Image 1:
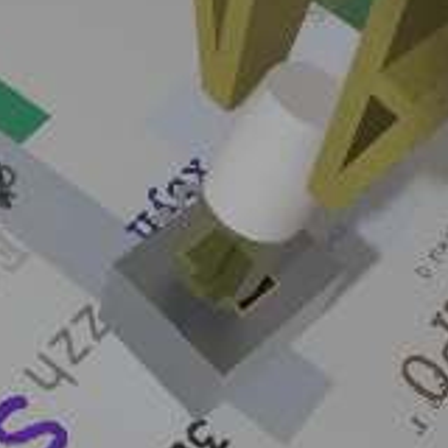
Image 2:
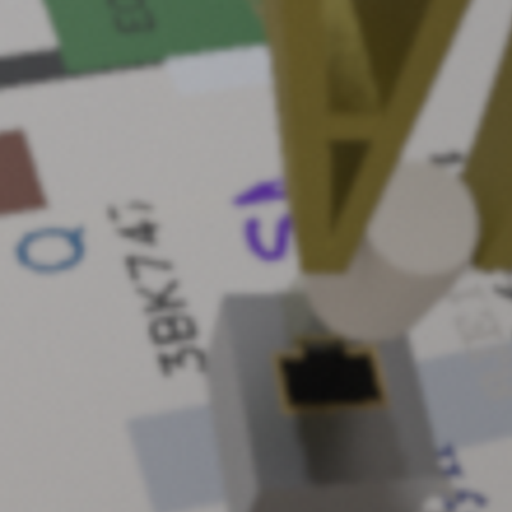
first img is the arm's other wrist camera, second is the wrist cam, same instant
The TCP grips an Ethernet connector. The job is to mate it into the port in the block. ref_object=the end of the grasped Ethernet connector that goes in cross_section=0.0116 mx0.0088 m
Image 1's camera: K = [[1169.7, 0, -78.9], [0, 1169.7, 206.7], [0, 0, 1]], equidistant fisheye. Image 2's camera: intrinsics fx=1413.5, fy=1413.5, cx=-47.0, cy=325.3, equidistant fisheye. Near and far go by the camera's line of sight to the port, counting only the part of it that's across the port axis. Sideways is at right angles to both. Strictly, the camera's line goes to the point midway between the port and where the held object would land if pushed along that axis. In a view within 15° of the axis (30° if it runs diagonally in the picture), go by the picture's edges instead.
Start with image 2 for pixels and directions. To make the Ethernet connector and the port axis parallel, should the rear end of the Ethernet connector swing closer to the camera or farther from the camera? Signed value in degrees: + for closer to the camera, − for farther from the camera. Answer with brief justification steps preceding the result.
If it were straight, the Ethernet connector would be seen about 36° from end-on
It's seen about 24° from end-on
Its rear end leans 36 - 24 = 12° closer to the camera, so its bottom points farther from the camera
=> -12
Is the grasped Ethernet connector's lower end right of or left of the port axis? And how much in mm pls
2.8 mm left
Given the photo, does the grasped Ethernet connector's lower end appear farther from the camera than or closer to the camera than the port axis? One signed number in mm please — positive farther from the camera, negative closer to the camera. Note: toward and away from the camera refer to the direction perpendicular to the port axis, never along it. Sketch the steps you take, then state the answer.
Image 2: bottom at (329, 322), port at (330, 379)
Image 1: bottom at (210, 274), port at (230, 268)
Let g be the gap along the axis, d the offset away from image 2's camera, and s the offset to the right in image 2
s ≈ -2.8 mm
In image 2 it looks 6.3 mm out along the axis: 0.55 g + 0.83 d + 0.01 s = 6.3
In image 1 it looks -1.9 mm out along the axis: 0.54 g - 0.49 d + 0.68 s = -1.9
Solving: g = 4.3 mm, d = 4.8 mm
=> 4.8
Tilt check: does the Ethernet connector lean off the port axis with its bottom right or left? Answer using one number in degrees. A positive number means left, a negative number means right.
8
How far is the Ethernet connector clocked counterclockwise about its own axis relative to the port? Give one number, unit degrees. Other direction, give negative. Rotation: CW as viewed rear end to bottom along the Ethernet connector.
-2
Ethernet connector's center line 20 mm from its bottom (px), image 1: (267, 177)
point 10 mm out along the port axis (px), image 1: (245, 232)
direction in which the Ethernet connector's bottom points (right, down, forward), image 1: [-0.20, 0.67, 0.72]
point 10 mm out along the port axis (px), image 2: (349, 335)
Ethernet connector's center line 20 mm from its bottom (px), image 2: (377, 266)
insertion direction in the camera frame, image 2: [0.01, 0.54, 0.84]
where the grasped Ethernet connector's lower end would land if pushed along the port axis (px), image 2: (321, 341)
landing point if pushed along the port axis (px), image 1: (204, 289)
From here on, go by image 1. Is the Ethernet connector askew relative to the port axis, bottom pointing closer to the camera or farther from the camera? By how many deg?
14° closer
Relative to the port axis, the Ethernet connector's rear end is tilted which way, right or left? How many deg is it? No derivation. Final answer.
6° right
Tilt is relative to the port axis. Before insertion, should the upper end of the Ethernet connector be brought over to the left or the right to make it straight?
left
